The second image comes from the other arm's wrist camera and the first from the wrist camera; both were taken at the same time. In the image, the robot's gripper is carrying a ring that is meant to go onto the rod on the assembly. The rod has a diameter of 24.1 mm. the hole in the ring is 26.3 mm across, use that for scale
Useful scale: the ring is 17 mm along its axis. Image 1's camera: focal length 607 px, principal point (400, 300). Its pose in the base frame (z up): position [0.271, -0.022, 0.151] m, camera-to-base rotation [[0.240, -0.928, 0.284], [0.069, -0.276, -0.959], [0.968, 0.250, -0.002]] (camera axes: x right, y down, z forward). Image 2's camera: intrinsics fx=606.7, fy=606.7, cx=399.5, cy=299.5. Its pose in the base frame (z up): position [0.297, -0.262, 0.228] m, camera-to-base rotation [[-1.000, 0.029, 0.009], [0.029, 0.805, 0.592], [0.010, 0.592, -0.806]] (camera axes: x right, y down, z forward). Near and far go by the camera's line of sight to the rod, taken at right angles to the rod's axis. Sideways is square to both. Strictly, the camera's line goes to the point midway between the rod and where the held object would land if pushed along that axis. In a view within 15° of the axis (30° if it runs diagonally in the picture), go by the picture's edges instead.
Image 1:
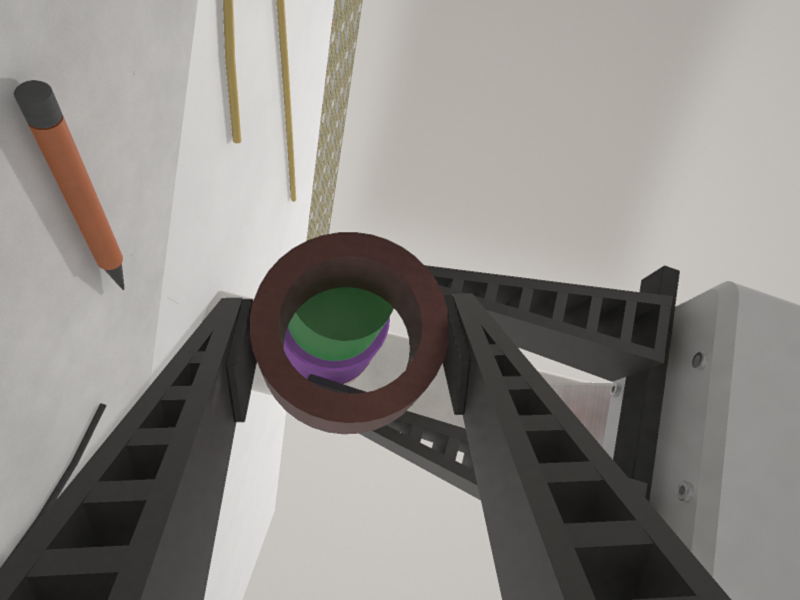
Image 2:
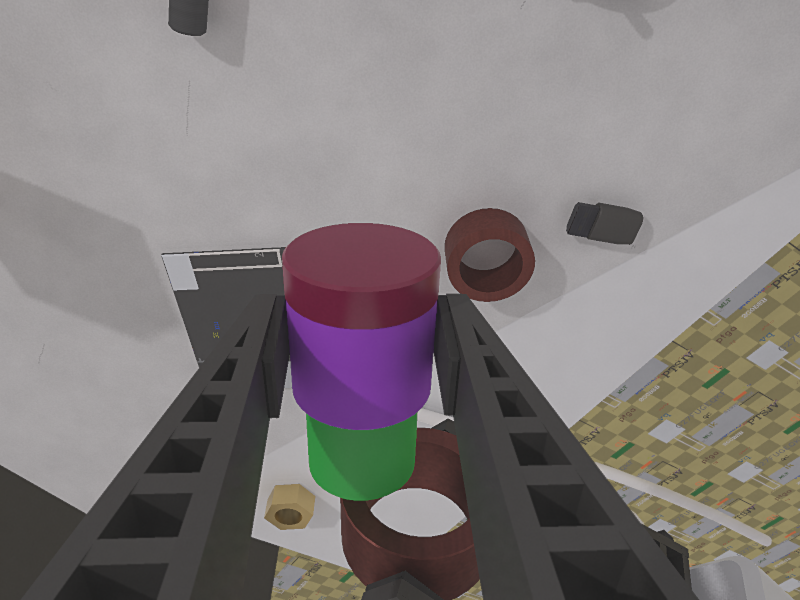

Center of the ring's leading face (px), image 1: (347, 346)
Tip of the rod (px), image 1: (343, 288)
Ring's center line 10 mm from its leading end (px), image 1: (349, 333)
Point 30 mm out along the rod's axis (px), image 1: (363, 234)
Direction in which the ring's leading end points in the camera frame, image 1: [-0.12, 0.32, 0.94]
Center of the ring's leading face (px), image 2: (420, 485)
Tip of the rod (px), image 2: (362, 459)
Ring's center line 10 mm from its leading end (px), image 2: (418, 513)
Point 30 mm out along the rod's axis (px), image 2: (362, 548)
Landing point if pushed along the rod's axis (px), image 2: (421, 473)
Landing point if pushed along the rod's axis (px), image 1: (345, 350)
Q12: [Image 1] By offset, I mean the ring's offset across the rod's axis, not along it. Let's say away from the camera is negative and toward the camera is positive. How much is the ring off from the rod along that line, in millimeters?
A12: +12.8 mm
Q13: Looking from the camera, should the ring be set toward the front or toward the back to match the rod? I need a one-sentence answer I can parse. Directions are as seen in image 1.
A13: It should be set toward the back.
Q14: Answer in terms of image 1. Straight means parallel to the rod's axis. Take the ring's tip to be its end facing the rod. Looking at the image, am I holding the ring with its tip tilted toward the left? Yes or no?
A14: No
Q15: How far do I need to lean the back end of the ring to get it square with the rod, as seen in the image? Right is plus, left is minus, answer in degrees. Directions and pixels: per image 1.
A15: 5°
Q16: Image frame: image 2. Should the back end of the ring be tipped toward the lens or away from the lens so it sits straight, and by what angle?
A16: Toward the lens, 5°
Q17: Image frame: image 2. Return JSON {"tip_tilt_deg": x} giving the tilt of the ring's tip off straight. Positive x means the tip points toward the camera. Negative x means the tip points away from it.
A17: {"tip_tilt_deg": 5}
